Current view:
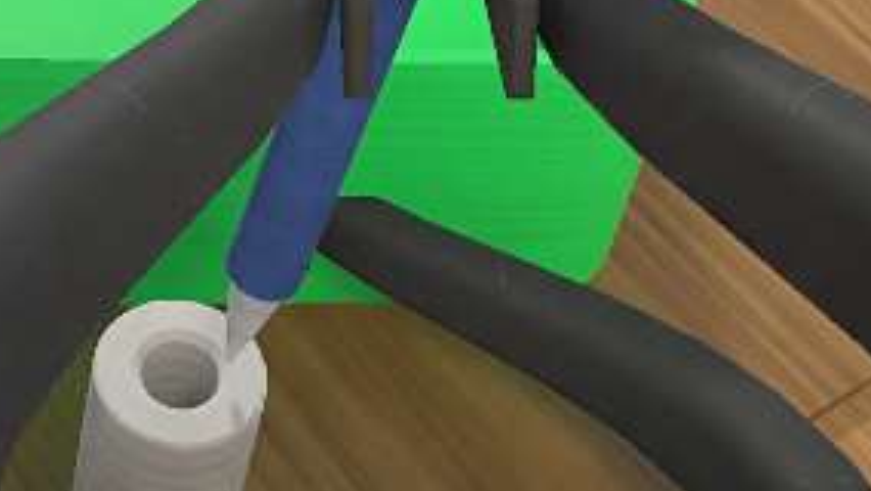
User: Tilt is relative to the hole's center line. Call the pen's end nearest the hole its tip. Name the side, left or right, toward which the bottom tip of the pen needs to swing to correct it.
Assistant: right
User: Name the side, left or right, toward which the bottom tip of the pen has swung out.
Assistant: left
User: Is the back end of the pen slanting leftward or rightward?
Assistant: It slants rightward.
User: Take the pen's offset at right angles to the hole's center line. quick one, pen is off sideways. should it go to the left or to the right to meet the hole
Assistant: to the left
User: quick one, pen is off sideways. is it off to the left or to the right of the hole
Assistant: to the right
